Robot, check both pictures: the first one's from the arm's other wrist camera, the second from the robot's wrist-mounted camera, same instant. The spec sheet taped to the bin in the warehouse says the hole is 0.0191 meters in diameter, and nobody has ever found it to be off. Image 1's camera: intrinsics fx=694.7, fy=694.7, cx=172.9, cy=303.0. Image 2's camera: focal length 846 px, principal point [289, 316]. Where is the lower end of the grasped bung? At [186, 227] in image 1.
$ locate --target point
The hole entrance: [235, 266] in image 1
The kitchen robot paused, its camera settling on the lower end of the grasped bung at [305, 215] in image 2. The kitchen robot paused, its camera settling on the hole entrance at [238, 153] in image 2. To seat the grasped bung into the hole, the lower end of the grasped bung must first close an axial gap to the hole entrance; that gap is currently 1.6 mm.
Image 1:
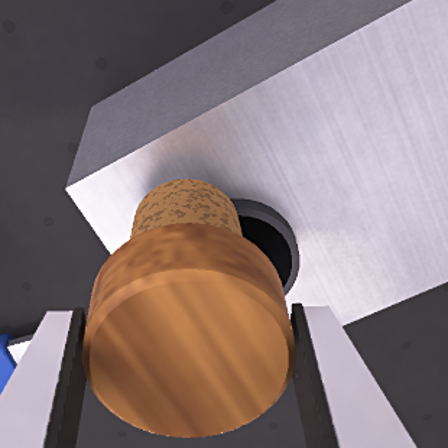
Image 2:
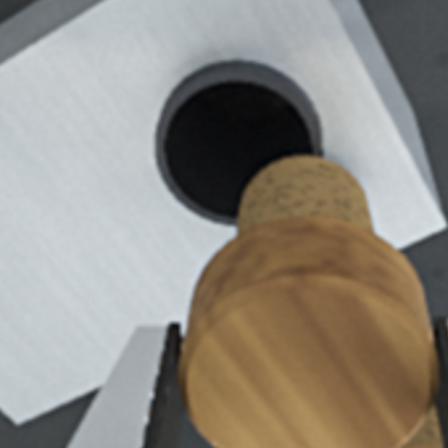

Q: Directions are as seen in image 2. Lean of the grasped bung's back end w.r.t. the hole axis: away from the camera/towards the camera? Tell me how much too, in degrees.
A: 0 deg
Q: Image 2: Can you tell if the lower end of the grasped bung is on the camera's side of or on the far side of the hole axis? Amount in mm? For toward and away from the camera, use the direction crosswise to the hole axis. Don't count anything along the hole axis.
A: far side, 7.7 mm
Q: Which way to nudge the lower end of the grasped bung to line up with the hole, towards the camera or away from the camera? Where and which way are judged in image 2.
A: towards
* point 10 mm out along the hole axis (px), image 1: [240, 298]
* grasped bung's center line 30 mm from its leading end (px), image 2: [307, 357]
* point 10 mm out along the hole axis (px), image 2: [234, 189]
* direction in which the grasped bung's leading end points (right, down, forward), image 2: [0.00, -0.58, 0.81]
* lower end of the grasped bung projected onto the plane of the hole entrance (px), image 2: [304, 209]
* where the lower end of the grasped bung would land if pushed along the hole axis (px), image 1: [185, 223]
